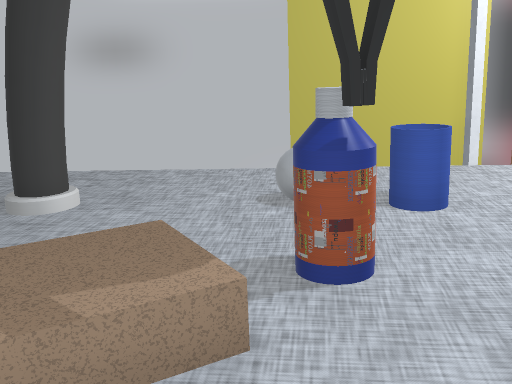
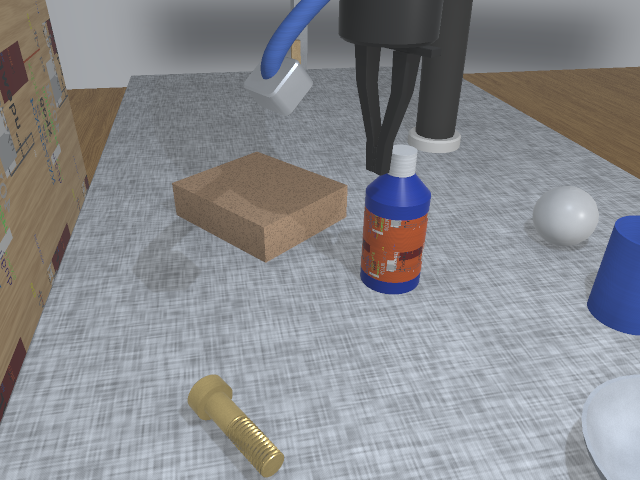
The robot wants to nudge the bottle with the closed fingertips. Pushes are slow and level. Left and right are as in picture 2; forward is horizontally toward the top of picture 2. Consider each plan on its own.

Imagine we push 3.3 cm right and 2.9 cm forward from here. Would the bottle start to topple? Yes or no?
Yes

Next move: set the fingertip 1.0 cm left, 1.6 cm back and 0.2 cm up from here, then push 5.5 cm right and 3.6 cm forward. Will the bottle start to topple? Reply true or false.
true

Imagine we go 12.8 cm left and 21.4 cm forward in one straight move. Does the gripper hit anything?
No.

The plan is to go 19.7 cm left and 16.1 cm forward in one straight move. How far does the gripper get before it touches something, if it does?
All the way

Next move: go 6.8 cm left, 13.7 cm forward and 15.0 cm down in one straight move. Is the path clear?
No
